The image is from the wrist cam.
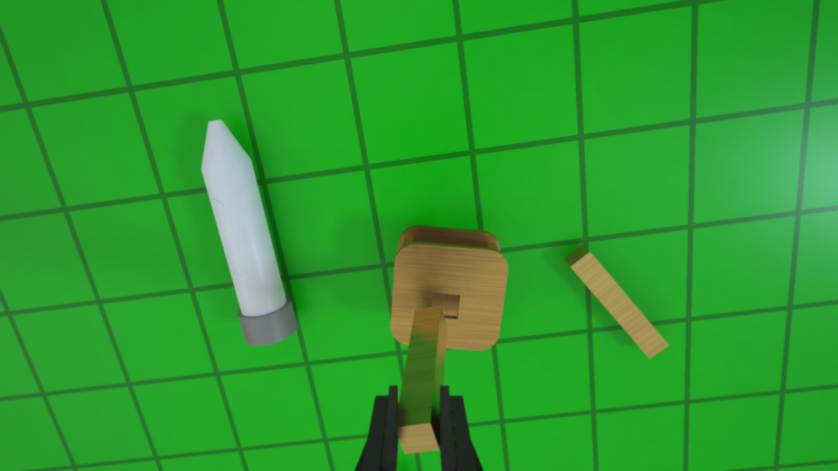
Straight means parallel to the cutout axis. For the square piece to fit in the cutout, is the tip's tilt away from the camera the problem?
No

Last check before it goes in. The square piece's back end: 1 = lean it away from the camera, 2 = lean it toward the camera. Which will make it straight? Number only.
2

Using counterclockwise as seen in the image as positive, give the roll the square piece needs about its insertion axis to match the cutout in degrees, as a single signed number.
-19

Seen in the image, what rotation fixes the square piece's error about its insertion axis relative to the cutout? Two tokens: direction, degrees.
clockwise 19

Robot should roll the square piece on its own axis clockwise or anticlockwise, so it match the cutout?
clockwise

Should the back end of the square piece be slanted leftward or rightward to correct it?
It should be slanted rightward.

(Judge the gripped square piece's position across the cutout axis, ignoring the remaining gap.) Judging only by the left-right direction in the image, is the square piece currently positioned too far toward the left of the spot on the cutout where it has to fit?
Yes

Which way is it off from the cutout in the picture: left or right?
Left

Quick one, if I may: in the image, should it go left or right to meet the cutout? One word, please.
right

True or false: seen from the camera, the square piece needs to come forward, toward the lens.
True

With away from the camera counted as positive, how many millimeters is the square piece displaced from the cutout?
1 mm

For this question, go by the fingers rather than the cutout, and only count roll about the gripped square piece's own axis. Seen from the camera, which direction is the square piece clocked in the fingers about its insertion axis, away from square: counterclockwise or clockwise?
counterclockwise
